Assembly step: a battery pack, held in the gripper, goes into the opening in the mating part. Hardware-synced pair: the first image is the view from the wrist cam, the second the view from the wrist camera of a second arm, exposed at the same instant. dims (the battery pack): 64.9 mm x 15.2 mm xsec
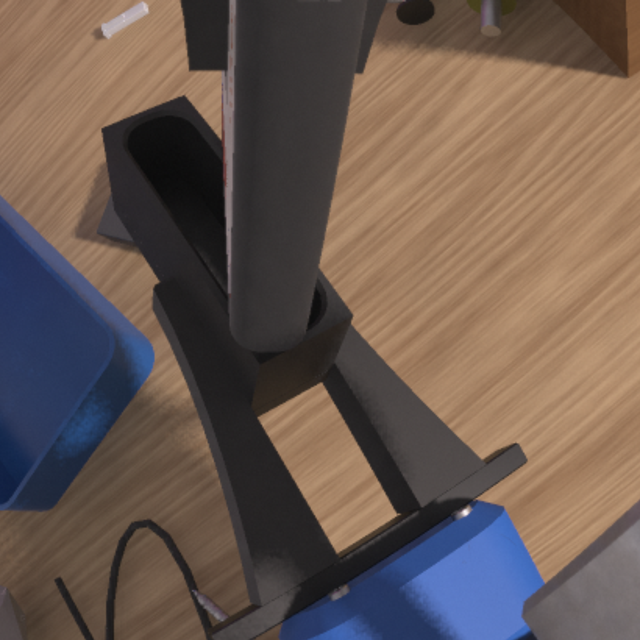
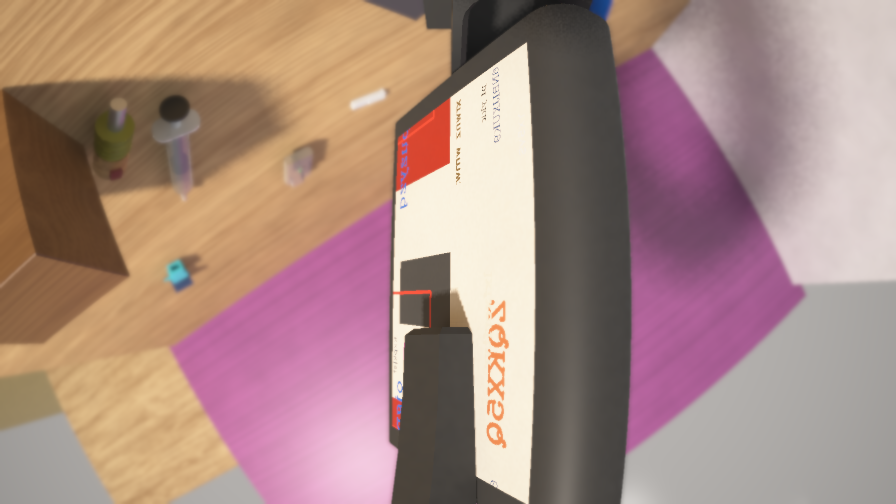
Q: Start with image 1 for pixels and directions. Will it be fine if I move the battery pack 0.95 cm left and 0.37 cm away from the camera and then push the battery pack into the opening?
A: Not yet. Tilt the battery pack's tail end 4° toward the camera, pivoting on its leading end. Twist it 29° counterclockwise, as seen from its tail end. Then make that move, and slide it straight in.
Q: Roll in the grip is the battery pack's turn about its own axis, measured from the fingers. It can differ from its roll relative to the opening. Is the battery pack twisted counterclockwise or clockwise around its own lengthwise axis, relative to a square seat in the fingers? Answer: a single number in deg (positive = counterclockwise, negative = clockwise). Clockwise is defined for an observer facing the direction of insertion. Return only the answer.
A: 0
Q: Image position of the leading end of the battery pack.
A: [260, 222]
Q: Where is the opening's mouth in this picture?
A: [218, 211]
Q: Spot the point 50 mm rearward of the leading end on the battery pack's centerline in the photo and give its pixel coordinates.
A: [273, 34]
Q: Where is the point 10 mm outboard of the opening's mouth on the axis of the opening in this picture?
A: [219, 184]
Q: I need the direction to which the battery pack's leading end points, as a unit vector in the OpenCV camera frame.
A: [0.02, 0.44, 0.90]
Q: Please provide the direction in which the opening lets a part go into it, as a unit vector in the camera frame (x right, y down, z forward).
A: [-0.01, 0.37, 0.93]
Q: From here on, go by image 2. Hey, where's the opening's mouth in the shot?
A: [503, 95]
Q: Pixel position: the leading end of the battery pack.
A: [480, 85]
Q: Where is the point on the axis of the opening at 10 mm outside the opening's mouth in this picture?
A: [505, 135]
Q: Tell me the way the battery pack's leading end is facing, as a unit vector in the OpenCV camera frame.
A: [0.01, -0.99, 0.11]
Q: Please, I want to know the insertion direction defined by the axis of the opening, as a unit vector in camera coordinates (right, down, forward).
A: [0.00, -0.98, 0.19]
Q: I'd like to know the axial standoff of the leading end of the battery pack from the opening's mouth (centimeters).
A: 0.27 cm
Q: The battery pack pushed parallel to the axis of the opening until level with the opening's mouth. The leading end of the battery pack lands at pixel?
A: [480, 75]
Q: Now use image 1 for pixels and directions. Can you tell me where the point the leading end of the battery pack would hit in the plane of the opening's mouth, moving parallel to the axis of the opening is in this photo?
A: [259, 229]
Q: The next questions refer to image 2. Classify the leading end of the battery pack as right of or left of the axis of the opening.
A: left
